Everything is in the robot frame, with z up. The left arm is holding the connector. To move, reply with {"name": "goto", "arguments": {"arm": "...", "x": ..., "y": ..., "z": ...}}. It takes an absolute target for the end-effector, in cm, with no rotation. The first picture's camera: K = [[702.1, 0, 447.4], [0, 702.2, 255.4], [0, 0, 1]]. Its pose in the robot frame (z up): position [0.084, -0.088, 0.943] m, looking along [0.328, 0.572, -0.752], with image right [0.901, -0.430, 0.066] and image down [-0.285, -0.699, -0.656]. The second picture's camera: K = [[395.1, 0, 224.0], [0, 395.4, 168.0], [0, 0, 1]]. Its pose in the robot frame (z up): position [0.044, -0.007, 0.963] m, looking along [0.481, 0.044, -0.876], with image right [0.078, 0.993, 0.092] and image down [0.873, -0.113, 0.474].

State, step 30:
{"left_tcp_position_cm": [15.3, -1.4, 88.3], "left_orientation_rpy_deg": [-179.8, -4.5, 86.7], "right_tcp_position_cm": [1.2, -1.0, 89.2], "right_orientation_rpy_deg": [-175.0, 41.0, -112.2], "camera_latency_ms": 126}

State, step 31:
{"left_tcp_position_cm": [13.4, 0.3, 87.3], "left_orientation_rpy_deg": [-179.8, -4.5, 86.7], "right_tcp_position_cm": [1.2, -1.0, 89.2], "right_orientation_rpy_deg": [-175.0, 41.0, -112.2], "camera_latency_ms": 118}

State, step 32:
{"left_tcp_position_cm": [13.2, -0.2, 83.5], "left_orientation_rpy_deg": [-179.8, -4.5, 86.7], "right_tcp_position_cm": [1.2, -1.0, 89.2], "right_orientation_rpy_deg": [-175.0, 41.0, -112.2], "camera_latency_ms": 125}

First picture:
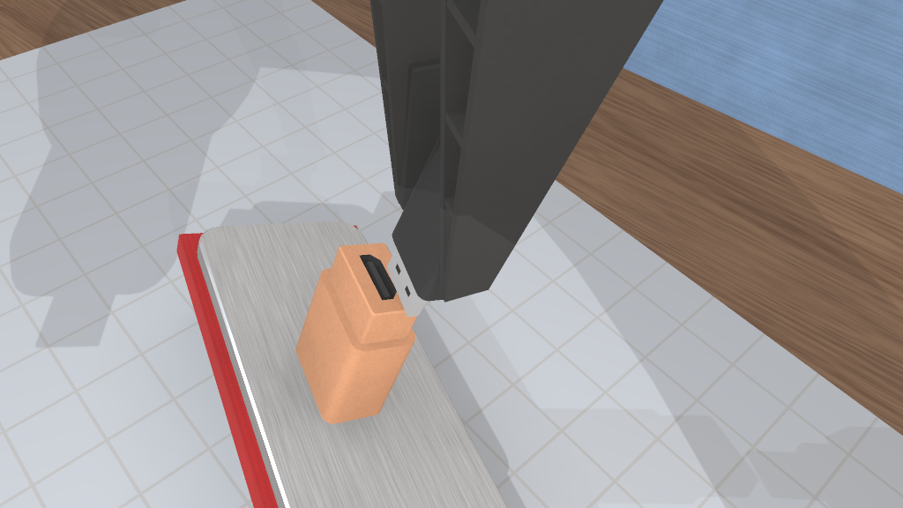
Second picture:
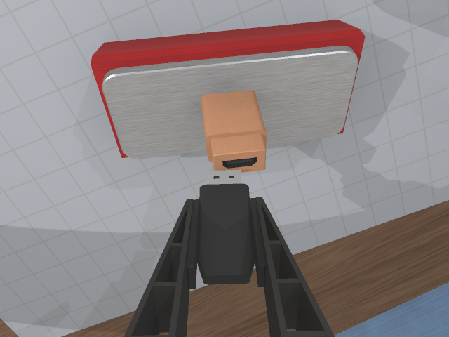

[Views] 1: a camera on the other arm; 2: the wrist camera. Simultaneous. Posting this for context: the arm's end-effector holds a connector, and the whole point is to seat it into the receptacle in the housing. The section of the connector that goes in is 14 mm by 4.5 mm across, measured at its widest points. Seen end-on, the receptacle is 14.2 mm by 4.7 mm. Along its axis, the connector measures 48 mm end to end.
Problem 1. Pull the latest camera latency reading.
125 ms
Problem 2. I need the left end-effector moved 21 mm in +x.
{"name": "goto", "arguments": {"arm": "left", "x": 15.3, "y": -0.2, "z": 83.5}}
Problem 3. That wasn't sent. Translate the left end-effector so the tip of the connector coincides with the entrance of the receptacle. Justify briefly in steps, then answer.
Now at [13.2, -0.2, 83.5]
Move by [-0.3, 0.7, -0.1]
x: 13.2 - 0.3 = 12.9
y: -0.2 + 0.7 = 0.5
z: 83.5 - 0.1 = 83.4
Answer: {"name": "goto", "arguments": {"arm": "left", "x": 12.9, "y": 0.5, "z": 83.4}}
